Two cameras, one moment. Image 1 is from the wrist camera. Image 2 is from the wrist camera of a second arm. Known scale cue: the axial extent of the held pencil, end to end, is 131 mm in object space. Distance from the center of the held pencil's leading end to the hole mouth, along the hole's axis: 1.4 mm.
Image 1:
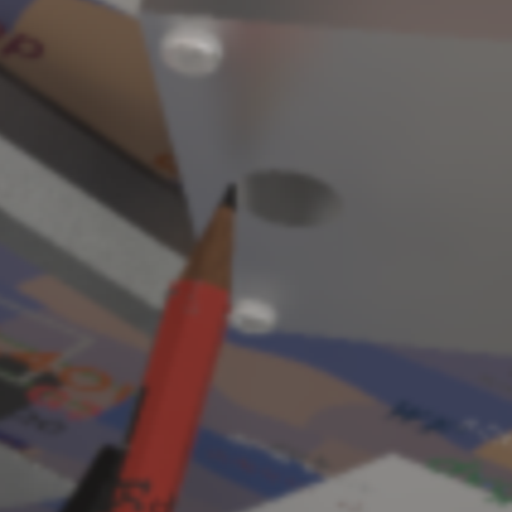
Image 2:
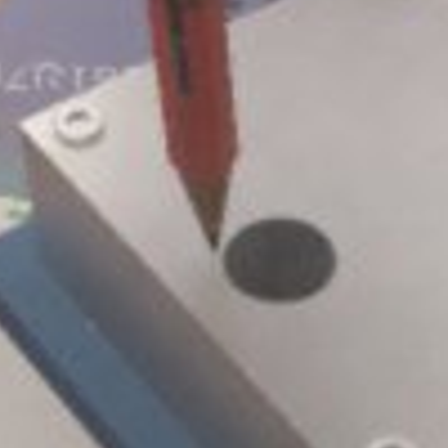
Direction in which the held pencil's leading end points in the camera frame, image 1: [0.29, -0.73, 0.62]
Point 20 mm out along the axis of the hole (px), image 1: [259, 342]

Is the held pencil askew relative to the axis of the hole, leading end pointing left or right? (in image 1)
Right

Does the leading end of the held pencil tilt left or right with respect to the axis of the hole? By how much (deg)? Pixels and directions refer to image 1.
3° right
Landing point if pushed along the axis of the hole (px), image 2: [214, 257]
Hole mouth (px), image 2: [280, 259]

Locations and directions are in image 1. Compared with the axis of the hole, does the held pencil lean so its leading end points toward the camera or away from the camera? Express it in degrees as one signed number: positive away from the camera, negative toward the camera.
+1
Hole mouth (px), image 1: [288, 199]
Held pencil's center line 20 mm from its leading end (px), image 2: [200, 133]

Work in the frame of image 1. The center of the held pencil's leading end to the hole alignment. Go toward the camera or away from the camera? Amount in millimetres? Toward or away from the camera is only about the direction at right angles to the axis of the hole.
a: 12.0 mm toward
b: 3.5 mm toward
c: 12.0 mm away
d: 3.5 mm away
d

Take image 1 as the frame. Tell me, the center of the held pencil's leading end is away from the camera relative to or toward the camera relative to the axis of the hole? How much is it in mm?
3.5 mm toward
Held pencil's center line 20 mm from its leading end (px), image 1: [192, 325]
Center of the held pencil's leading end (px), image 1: [233, 184]
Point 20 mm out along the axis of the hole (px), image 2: [279, 143]
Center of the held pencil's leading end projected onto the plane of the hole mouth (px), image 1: [235, 174]
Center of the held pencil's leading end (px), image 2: [214, 250]
